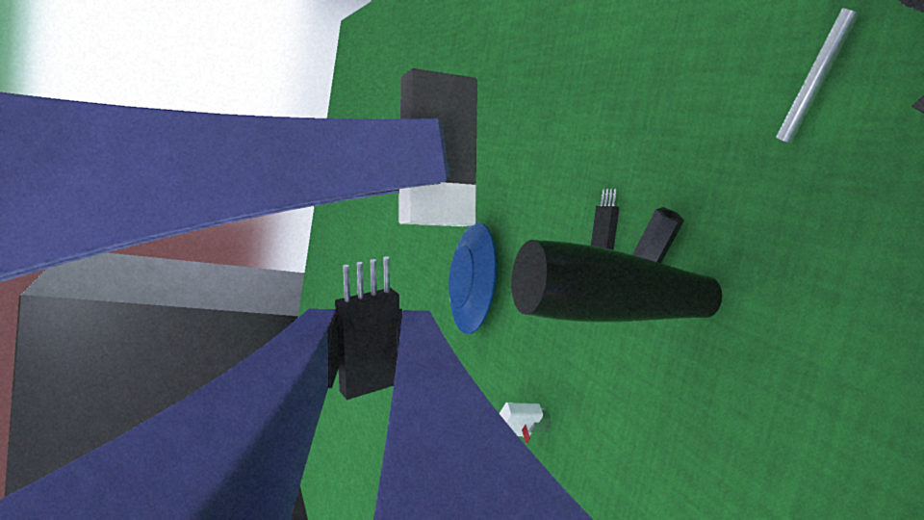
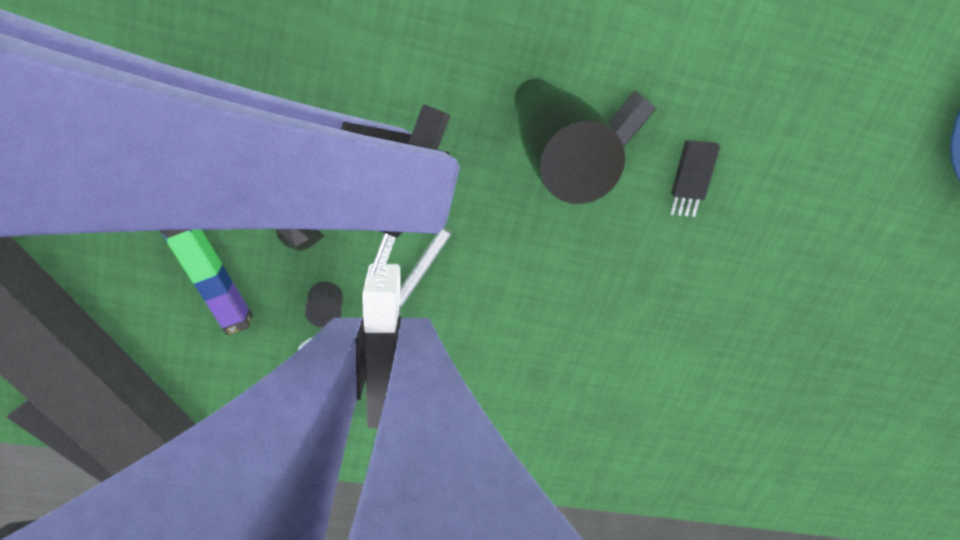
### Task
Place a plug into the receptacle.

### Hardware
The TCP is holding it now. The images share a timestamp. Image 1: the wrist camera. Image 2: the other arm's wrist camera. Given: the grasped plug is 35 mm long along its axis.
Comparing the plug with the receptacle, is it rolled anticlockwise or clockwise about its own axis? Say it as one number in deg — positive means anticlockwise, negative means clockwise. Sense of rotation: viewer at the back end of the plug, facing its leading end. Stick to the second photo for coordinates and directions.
-8
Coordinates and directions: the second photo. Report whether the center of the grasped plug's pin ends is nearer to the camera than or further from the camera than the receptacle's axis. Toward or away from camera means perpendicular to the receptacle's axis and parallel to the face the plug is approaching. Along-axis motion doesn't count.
nearer
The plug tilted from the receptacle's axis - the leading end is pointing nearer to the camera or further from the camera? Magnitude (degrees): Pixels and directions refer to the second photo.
nearer, 8°
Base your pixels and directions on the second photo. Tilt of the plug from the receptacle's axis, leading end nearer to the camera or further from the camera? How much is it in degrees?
nearer, 8°
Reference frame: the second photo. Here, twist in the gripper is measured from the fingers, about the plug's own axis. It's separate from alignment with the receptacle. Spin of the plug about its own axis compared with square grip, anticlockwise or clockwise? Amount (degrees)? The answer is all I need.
clockwise, 30°
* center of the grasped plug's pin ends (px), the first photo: [366, 261]
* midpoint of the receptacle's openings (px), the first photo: [437, 224]
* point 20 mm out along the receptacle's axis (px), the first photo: [436, 305]
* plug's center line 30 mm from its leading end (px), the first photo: [369, 371]
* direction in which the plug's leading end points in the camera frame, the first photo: [0.02, -0.93, -0.37]
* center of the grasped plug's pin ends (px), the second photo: [377, 269]
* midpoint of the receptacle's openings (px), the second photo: [381, 277]
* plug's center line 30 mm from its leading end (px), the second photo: [428, 133]
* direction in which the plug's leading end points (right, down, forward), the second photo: [-0.37, 0.91, 0.19]
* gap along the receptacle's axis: 10 mm
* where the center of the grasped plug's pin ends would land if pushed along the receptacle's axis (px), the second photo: [378, 310]
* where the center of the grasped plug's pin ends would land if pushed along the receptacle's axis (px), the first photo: [367, 221]
